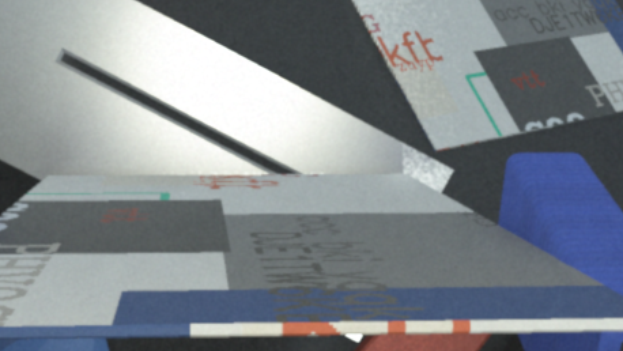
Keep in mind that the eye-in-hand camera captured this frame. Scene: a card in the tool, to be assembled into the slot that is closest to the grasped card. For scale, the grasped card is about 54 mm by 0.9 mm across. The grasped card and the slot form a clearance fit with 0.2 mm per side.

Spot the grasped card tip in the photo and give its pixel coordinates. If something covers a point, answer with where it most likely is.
(229, 177)

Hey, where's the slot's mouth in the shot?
(223, 140)

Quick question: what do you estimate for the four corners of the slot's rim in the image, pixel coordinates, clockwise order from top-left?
(69, 55), (376, 216), (372, 223), (65, 63)

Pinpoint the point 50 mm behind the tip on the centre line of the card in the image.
(245, 235)

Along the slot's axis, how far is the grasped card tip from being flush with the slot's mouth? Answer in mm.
Can't tell exactly when looking along the axis: about 0 to 15 mm. A side view would settle it.

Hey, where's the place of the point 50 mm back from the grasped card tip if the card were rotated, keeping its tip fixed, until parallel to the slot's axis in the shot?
(228, 225)

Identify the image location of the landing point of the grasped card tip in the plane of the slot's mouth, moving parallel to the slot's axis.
(229, 176)

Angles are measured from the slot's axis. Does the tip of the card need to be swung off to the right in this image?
Yes.

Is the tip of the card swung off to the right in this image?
No.

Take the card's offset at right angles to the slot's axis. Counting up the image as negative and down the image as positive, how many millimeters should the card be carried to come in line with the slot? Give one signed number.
-5 mm

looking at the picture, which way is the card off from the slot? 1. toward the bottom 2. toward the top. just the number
1

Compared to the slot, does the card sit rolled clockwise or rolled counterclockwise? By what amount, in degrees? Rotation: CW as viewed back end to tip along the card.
Counterclockwise, 28°

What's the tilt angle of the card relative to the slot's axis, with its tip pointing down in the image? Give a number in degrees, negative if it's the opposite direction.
-1
